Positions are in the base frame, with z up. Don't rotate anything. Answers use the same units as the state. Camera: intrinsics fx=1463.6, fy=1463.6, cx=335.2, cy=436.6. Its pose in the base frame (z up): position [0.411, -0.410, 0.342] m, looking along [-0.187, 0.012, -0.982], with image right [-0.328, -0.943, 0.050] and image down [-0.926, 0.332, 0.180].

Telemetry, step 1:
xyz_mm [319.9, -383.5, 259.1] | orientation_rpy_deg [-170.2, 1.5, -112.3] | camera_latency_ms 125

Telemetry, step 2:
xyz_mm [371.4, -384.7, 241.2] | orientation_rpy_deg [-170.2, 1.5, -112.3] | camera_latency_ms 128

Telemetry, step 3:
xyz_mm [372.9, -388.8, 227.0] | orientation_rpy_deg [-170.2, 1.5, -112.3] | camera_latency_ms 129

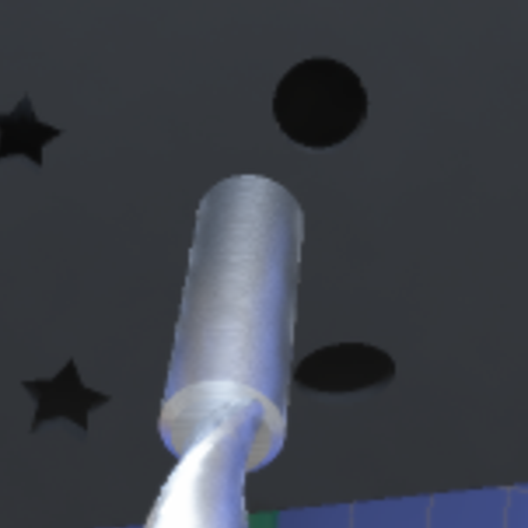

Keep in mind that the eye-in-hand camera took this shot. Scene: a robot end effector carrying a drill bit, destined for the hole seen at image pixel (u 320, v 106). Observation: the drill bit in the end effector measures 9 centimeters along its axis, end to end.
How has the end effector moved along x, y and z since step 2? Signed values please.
[1.5, -4.1, -14.2]
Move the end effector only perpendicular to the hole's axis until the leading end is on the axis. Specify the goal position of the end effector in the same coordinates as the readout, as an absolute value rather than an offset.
[378.5, -401.2, 228.5]
